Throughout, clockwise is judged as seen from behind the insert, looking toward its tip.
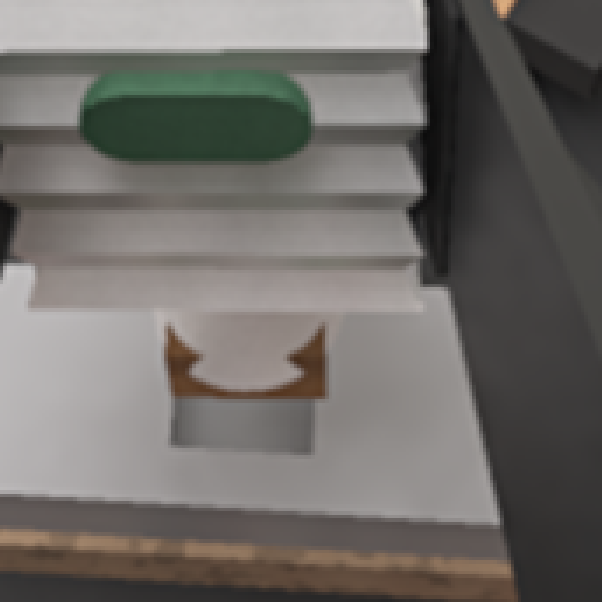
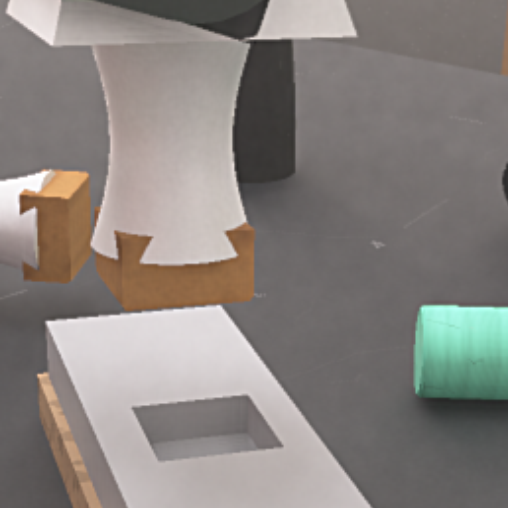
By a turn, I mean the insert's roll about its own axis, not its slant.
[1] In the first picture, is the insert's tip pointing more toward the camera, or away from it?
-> Away
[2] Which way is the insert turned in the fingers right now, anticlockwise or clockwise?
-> Clockwise
